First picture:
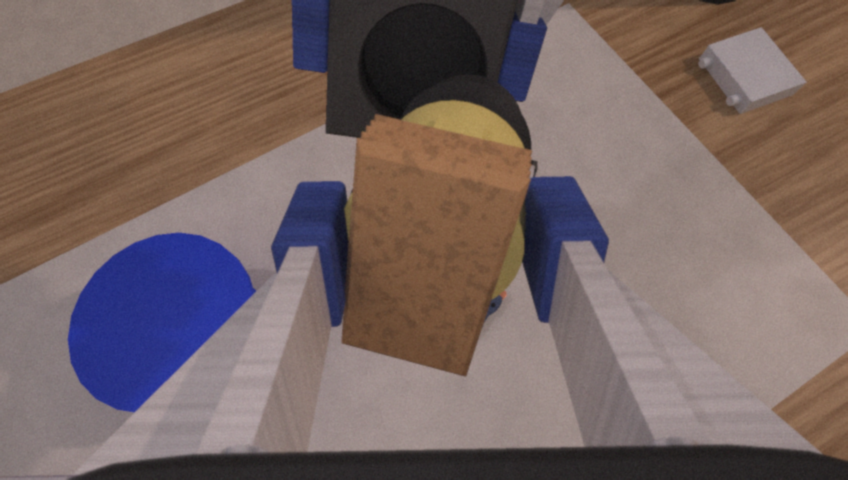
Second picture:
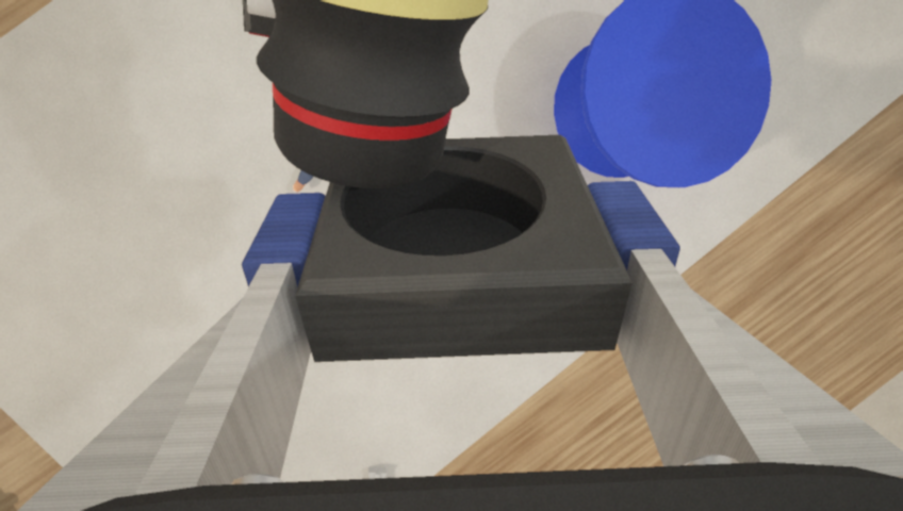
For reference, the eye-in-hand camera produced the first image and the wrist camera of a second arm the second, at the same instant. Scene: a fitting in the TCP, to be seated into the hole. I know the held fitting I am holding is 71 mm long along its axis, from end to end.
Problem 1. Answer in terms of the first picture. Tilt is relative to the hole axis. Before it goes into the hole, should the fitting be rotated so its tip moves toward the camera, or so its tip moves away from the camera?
It should be rotated so its tip moves toward the camera.
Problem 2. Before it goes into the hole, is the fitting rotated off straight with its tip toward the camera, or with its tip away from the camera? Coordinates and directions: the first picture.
It's rotated with its tip away from the camera.
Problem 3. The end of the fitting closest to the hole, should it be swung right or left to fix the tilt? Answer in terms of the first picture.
It should be swung left.
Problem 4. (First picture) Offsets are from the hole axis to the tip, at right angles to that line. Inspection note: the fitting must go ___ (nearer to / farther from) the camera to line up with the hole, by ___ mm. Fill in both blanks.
Nearer to, 16.6 mm
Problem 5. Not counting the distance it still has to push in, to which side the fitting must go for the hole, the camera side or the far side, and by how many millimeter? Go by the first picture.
To the camera side, 16.6 mm.
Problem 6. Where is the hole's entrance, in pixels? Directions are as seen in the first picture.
(422, 73)
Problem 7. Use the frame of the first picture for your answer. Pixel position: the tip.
(469, 127)
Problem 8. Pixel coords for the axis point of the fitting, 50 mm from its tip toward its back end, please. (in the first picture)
(438, 217)
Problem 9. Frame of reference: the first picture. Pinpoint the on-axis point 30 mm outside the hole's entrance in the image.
(423, 116)
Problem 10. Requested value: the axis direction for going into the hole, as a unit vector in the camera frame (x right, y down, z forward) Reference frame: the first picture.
[-0.01, -0.61, 0.79]
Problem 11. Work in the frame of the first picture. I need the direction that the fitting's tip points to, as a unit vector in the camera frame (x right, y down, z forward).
[0.20, -0.57, 0.80]
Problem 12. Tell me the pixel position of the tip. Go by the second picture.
(360, 146)
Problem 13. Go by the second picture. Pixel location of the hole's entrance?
(443, 192)
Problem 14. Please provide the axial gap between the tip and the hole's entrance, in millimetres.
3.4 mm
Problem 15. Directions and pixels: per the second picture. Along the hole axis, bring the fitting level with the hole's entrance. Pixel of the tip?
(362, 162)
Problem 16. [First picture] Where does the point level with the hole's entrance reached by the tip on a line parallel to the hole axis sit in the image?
(468, 122)
